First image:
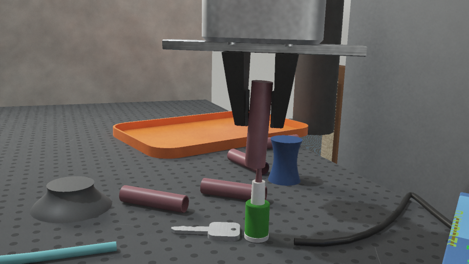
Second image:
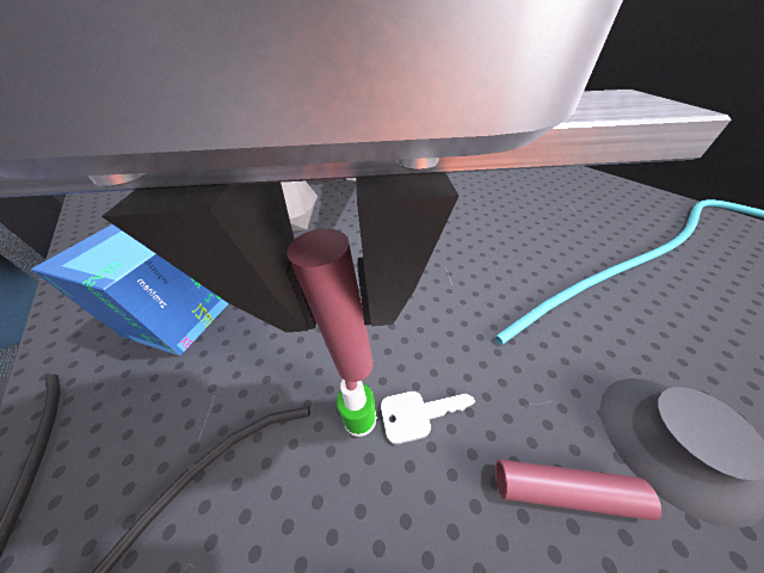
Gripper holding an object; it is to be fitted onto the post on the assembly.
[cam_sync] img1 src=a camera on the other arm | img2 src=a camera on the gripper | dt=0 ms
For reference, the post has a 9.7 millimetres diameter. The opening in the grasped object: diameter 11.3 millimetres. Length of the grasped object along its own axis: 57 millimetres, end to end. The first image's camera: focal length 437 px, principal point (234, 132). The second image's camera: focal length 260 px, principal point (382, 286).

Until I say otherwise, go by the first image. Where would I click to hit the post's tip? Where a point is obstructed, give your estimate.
(259, 167)

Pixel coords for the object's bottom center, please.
(254, 165)

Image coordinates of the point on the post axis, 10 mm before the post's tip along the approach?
(259, 152)

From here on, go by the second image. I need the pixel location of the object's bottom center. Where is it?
(355, 364)

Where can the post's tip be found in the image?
(348, 373)

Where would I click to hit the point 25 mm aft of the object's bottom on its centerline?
(343, 327)

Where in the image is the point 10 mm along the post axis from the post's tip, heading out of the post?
(345, 360)

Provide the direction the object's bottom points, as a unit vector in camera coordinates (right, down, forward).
[0.07, 0.68, 0.73]

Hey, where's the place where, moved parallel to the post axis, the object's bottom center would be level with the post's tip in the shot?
(355, 366)

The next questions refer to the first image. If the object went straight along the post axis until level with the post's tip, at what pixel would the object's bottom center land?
(254, 167)

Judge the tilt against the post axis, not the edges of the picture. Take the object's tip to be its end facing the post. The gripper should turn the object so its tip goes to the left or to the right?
So the tip goes to the right.

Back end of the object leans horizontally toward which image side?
Right

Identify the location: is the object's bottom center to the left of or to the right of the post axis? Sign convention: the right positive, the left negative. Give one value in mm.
-3.0

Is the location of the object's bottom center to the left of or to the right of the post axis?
Left

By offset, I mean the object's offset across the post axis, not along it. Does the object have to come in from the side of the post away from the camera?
No

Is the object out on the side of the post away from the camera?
No

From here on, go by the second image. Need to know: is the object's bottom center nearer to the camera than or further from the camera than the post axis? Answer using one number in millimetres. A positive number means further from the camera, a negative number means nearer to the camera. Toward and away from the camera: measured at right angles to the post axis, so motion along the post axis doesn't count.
1.9

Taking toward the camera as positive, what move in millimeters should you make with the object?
1.9 mm

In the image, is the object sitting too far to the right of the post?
Yes
